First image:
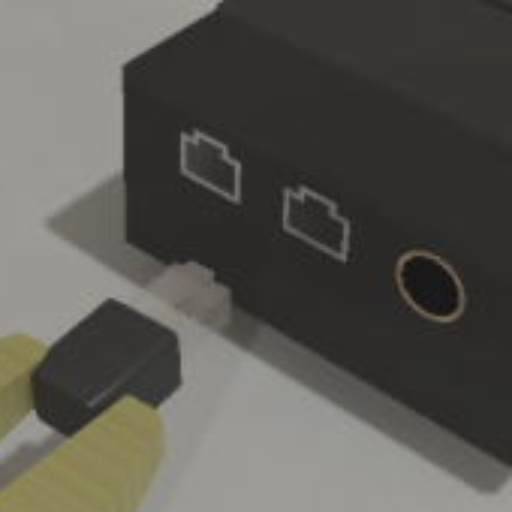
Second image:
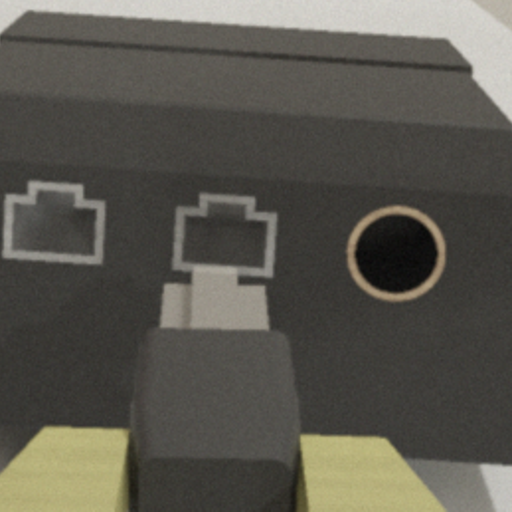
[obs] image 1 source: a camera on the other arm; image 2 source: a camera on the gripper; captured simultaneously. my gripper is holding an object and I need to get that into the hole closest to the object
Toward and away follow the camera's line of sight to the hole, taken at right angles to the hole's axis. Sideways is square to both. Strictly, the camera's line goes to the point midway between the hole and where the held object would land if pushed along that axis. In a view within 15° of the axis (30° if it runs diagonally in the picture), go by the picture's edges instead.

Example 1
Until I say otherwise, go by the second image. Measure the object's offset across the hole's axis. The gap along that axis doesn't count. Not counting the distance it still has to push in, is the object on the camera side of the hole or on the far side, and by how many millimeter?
On the camera side, 4 mm.

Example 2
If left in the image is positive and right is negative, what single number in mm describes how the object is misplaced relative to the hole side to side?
+1 mm

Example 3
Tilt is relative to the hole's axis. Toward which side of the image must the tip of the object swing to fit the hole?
Right

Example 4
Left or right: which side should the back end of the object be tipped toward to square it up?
Left

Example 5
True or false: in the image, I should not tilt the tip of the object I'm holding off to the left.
True

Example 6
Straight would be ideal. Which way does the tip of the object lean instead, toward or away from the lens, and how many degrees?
Toward the lens, 2°

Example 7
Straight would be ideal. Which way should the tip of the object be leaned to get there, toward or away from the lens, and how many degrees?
Away from the lens, 2°

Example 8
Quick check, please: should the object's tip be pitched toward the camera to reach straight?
No
